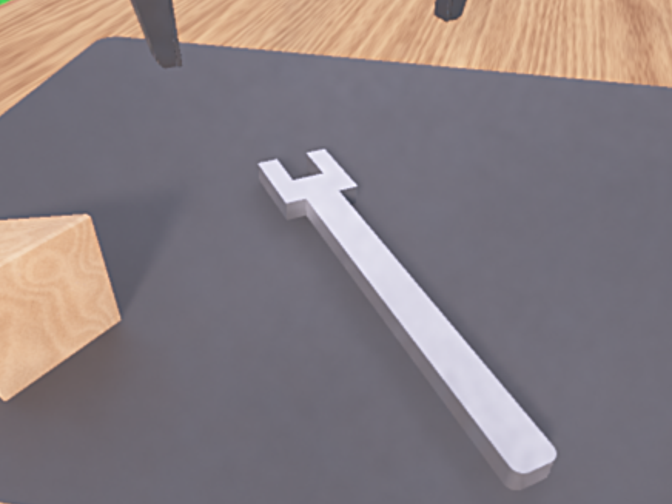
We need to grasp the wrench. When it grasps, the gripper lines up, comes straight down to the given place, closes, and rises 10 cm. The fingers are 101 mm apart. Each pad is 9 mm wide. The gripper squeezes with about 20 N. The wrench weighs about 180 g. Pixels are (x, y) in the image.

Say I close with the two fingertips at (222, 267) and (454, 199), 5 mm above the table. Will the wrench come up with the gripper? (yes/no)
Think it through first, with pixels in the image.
Way in: clear.
The fingers overlap it by 4 mm from their tips.
Width at the pads: 13 mm
Once gripped, the pads press on it head-on.
Weight: about 180 g
Center of mass: (372, 267), 23 mm horizontally from the middle of where it's gripped
The pads can hold that.
Answer: yes
